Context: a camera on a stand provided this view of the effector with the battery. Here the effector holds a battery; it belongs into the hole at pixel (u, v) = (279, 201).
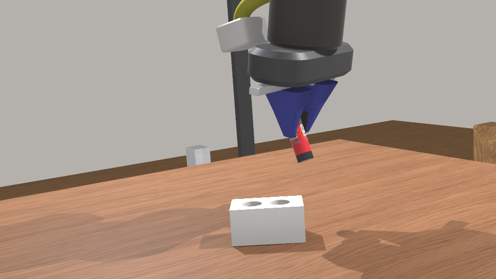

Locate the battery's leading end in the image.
(306, 160)
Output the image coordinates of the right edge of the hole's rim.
(290, 201)
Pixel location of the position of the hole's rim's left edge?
(269, 202)
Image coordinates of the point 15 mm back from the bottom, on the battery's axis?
(300, 144)
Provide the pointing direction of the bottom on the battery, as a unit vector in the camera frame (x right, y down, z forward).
[0.31, 0.94, -0.12]
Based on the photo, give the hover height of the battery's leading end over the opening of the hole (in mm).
25.5
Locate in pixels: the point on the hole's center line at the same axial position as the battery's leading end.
(277, 170)
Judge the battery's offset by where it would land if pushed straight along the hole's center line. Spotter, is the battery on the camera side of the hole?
No
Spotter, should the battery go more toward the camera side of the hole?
Yes
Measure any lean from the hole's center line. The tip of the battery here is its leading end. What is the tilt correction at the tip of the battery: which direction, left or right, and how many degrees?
Left, 15°
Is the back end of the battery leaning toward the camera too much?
No
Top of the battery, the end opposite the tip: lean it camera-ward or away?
Camera-ward
